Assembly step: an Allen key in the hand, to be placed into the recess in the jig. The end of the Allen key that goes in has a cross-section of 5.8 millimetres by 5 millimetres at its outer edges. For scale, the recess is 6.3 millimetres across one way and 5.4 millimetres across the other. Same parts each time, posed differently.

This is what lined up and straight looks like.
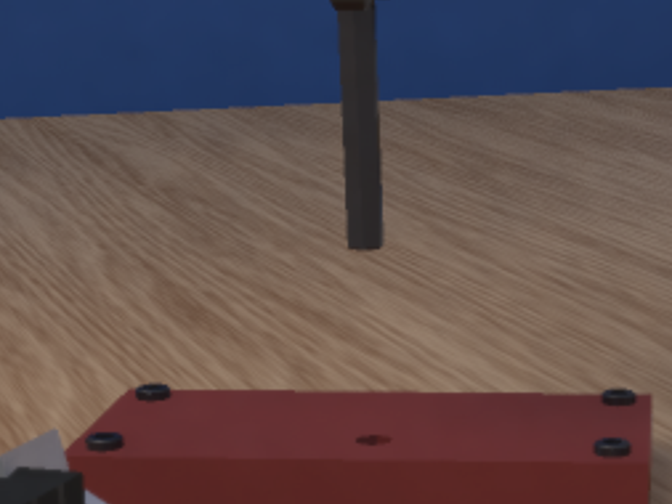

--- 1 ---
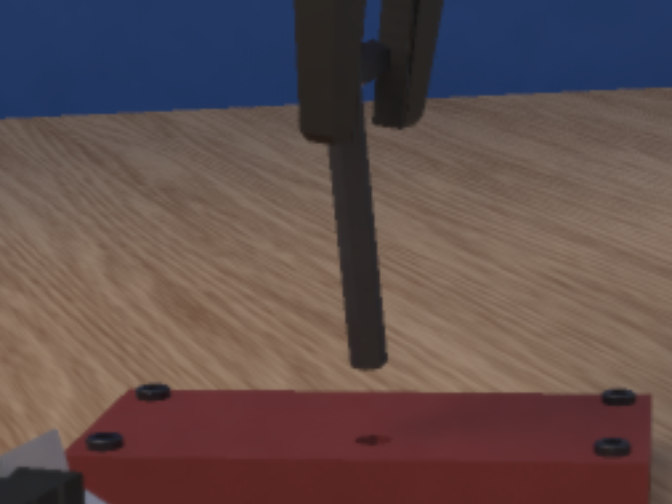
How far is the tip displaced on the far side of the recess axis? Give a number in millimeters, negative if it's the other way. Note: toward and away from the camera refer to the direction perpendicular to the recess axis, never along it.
0.0
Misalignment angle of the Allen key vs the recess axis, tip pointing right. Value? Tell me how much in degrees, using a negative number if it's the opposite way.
+3
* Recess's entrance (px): (373, 440)

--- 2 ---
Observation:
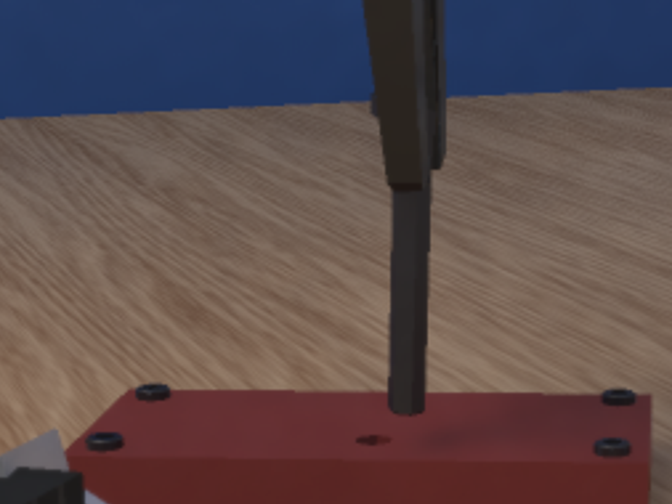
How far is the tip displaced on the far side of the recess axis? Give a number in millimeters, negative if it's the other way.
-5.1
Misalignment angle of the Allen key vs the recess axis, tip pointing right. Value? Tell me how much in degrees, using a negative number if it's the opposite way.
-3
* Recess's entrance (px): (373, 440)

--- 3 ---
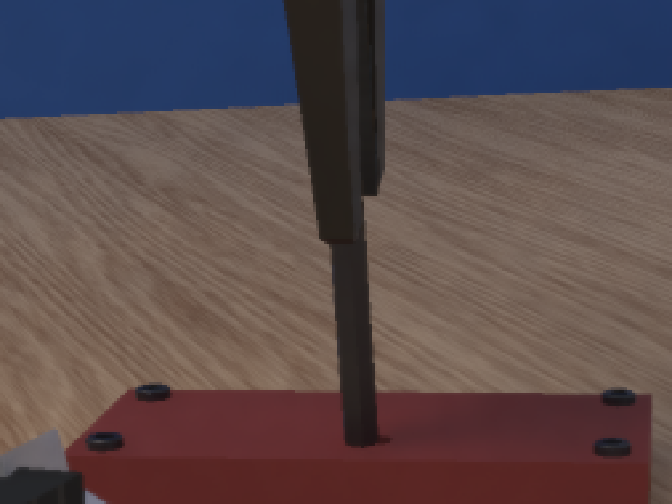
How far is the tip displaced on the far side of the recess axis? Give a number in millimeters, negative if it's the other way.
-2.4
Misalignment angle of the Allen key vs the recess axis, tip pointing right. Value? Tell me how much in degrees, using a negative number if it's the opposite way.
+1
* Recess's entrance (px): (373, 440)

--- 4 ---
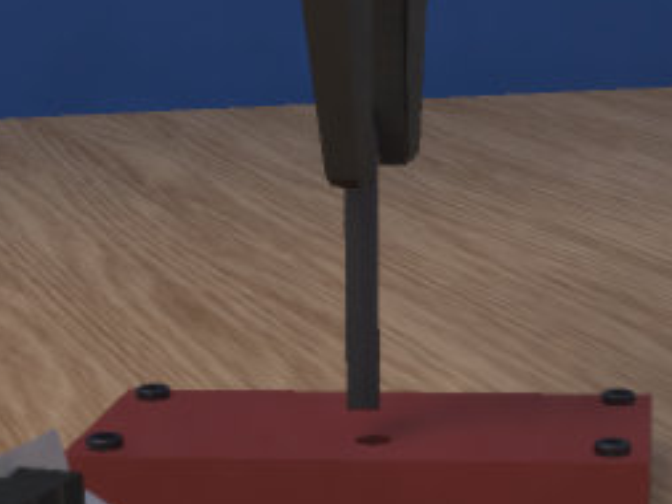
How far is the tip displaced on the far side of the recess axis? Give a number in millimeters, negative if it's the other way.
+1.6
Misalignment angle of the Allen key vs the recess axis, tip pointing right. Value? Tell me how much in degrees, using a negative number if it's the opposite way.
-2
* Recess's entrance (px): (373, 440)

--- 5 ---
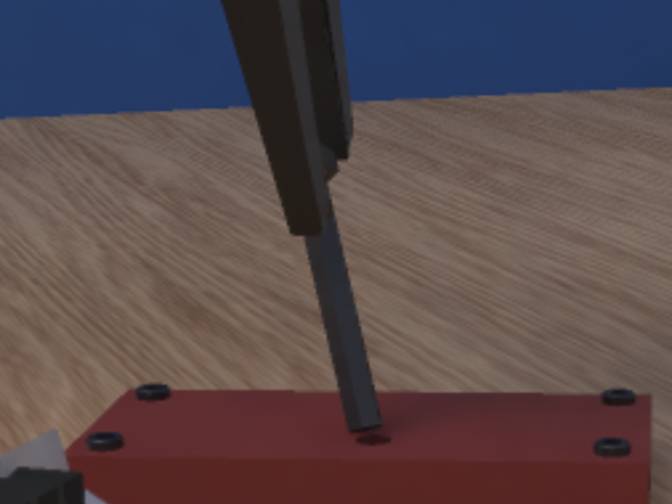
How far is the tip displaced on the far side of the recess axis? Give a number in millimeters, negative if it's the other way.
+2.4
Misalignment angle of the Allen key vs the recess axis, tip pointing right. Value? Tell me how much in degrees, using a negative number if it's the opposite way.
+11
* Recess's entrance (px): (373, 440)
